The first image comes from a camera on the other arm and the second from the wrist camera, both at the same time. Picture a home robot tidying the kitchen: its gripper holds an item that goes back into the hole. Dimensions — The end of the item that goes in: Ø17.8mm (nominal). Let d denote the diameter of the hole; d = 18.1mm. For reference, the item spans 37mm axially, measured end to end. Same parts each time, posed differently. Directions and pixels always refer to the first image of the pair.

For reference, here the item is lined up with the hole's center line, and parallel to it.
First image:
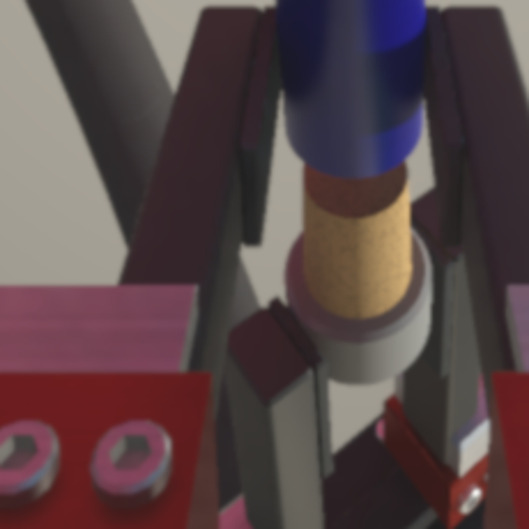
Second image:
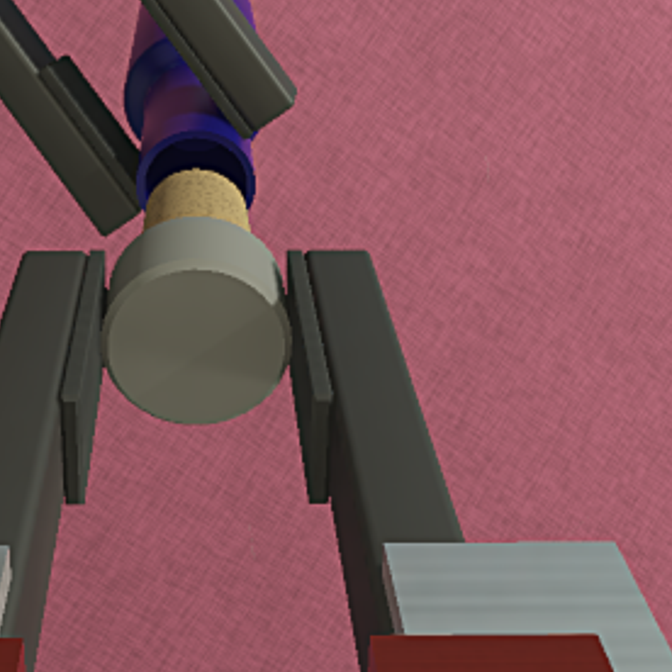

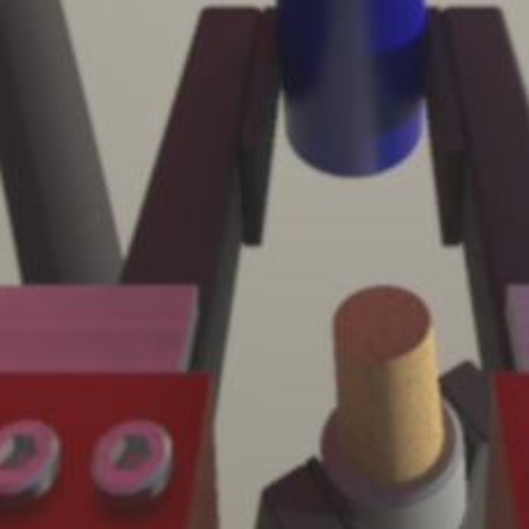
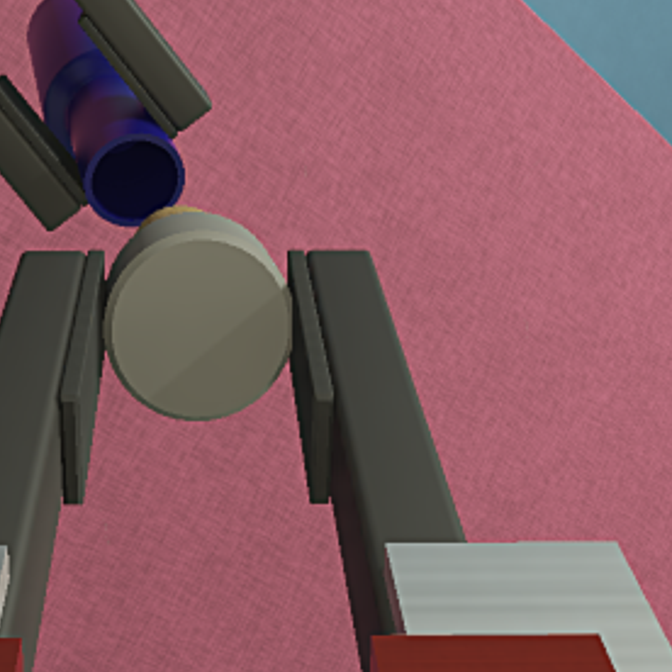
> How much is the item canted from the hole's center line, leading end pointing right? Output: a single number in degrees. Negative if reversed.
-3
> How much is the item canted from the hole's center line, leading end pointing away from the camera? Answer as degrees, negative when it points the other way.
16
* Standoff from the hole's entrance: 42.5 mm
